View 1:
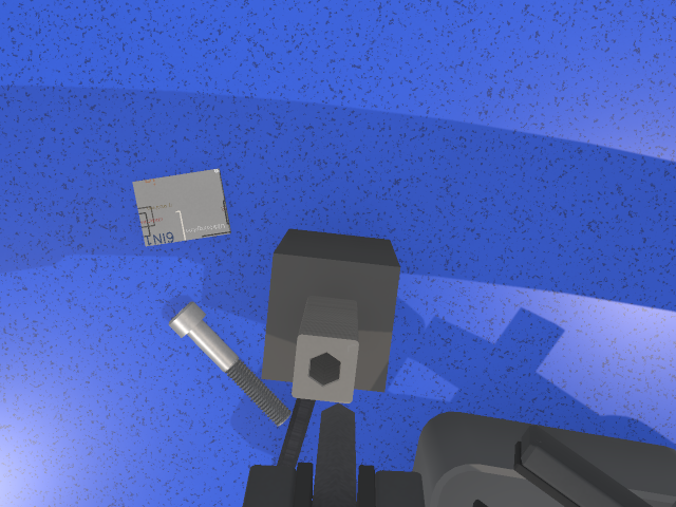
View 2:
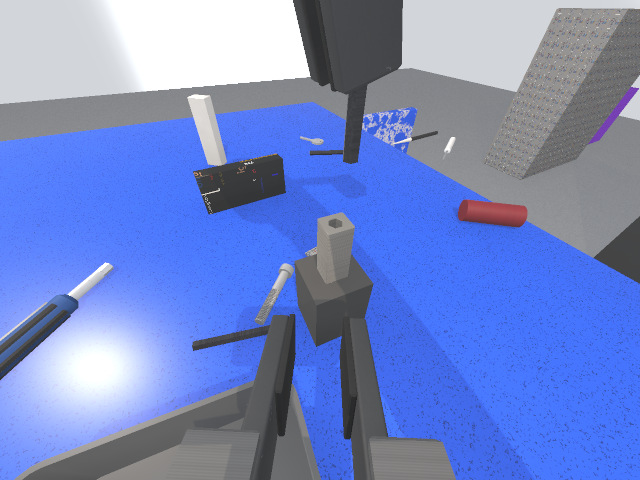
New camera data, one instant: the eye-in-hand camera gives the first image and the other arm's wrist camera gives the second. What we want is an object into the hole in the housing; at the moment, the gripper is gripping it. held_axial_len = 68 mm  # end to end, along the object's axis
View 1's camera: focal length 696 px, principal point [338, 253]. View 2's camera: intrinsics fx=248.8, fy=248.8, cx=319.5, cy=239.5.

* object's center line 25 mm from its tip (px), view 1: [335, 487]
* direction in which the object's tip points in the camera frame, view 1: [0.02, -0.17, 0.99]
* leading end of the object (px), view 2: [350, 160]
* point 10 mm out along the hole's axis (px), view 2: [336, 207]
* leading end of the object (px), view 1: [337, 420]
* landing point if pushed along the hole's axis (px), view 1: [340, 359]
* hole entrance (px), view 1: [325, 369]
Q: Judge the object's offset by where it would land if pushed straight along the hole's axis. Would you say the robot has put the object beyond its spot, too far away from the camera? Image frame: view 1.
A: No
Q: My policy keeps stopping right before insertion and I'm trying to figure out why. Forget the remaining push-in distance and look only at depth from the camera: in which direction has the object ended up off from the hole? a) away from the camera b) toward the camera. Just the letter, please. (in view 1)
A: b
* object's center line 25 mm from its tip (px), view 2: [356, 94]
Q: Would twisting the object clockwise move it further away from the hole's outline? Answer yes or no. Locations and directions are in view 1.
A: No
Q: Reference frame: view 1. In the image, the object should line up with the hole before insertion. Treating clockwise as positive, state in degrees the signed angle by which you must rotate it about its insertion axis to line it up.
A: +4°
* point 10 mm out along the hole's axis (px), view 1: [323, 384]
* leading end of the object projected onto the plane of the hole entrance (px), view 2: [343, 225]
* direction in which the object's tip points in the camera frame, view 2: [-0.01, 0.73, 0.68]
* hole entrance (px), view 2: [335, 223]
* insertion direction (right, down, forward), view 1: [0.02, -0.17, 0.99]
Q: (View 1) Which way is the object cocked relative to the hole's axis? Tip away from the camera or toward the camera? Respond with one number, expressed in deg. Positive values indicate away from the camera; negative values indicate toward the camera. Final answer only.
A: 0
